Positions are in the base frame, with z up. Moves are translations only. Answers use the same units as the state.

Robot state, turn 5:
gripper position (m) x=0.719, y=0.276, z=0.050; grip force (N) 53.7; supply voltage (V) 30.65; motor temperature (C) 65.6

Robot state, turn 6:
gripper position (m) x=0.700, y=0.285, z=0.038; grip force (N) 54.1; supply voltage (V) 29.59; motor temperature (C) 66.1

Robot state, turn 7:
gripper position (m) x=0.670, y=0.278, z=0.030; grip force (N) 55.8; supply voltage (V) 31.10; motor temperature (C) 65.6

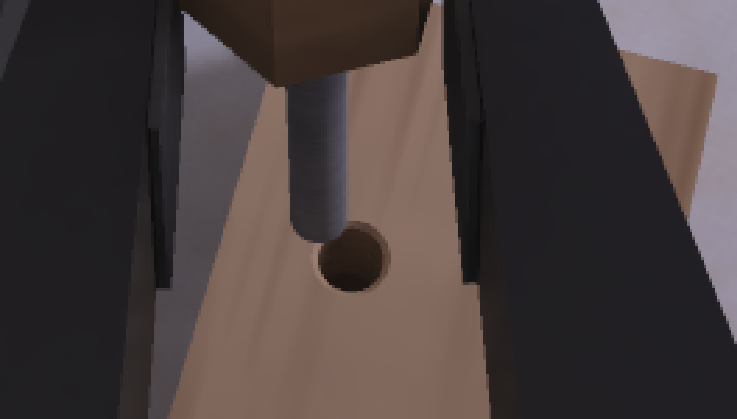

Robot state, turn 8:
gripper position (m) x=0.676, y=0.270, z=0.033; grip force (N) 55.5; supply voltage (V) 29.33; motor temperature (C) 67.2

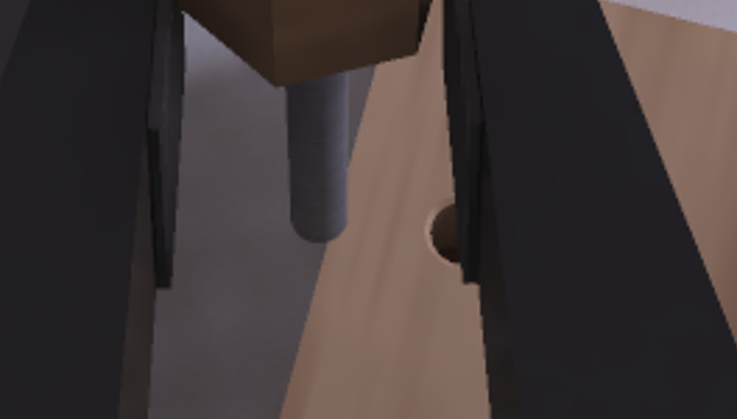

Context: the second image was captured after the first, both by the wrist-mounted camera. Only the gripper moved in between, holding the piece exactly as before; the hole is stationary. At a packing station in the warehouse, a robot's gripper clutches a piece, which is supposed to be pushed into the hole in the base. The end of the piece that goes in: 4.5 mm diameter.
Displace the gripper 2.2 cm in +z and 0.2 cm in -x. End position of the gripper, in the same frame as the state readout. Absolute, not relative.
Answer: x=0.674, y=0.270, z=0.055

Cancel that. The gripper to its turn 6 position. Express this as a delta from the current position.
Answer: x=0.024, y=0.015, z=0.005
